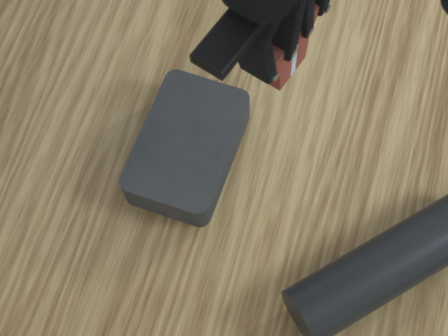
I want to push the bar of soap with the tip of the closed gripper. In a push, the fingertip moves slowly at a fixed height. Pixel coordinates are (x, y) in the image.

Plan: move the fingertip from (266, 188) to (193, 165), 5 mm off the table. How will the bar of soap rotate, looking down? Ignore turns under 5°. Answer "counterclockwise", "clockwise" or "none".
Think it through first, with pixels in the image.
In the image, it goes mostly left.
The center of mass is at (187, 147). Projected to the push's height, it's at (188, 151).
The push's line passes below the center of mass.
Pushing left, below the center of mass, turns it clockwise.
Answer: clockwise
